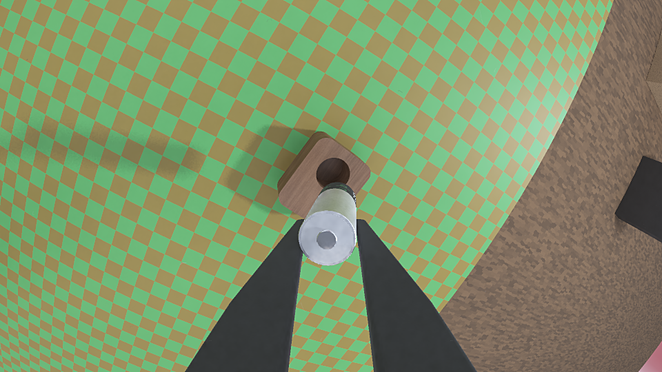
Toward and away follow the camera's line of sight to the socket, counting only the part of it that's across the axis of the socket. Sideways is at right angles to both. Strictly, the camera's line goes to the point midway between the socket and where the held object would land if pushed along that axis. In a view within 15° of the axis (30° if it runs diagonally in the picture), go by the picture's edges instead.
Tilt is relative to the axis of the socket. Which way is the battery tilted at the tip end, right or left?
Right
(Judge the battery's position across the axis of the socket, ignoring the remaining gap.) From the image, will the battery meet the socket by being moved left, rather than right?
No
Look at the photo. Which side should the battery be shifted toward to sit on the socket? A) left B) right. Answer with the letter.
B
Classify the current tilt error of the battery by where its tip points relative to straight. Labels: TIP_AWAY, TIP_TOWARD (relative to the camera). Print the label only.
TIP_AWAY
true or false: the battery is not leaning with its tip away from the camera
false
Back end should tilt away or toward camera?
away
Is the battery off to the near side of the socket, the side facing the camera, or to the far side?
far
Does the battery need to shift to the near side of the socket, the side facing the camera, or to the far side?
near
